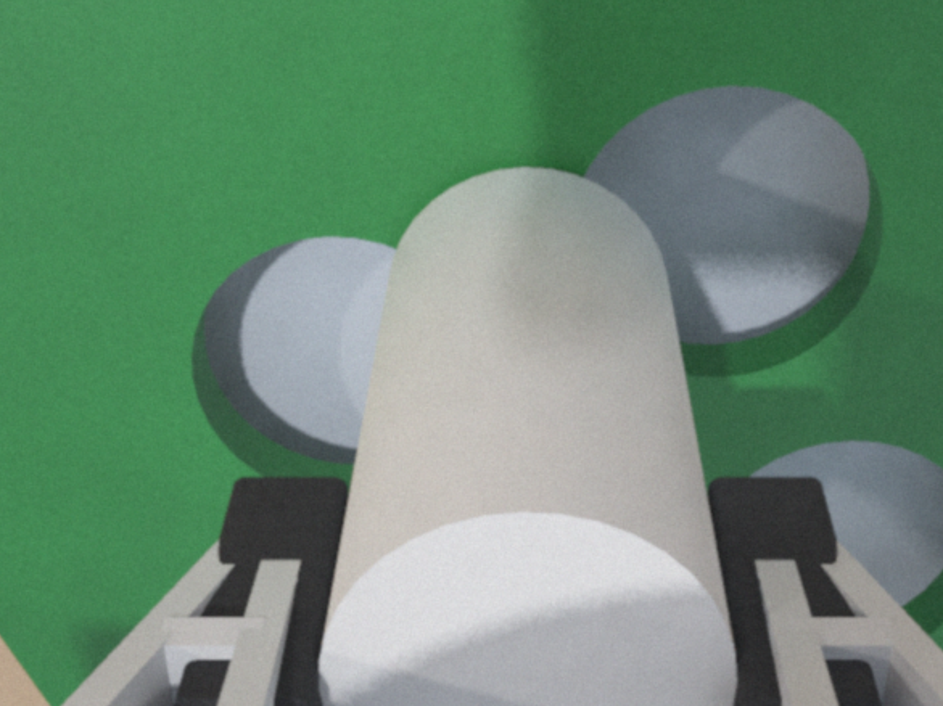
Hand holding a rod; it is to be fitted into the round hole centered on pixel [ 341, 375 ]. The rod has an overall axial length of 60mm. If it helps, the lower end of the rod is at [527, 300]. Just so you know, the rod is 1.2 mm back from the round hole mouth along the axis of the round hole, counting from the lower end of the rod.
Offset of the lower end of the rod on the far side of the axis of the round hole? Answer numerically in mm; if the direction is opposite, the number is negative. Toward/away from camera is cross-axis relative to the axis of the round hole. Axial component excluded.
-11.7
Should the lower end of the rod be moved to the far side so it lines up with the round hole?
Yes
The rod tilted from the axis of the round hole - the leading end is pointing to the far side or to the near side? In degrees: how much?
0.0°
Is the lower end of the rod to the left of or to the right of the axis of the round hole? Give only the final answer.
Right
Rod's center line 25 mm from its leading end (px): [527, 425]
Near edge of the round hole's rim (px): [352, 238]
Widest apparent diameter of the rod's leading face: 280 px
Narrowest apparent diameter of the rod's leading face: 252 px
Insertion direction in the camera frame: [0.00, -0.51, 0.86]
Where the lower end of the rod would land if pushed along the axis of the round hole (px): [527, 295]
